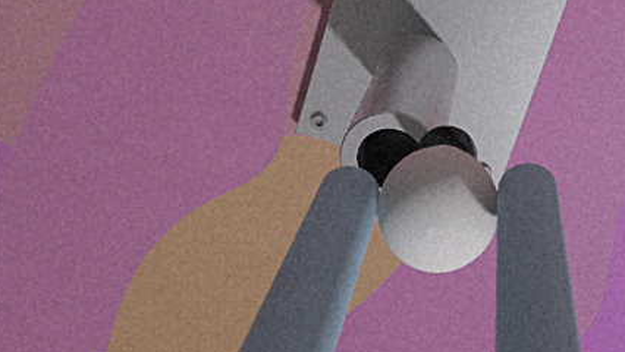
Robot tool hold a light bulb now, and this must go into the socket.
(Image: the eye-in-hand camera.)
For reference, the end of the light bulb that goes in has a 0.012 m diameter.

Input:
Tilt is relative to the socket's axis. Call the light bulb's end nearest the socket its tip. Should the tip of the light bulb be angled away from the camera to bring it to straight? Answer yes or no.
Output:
no
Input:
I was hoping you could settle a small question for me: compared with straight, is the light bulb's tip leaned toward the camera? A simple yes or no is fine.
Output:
No
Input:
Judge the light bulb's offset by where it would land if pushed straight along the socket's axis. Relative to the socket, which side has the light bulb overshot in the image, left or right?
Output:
Right
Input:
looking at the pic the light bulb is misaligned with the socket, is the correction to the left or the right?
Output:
to the left
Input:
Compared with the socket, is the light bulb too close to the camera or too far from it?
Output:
Too close
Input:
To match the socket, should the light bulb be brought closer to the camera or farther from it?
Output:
Farther
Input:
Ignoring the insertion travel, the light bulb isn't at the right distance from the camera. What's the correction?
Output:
Move it farther from the camera.
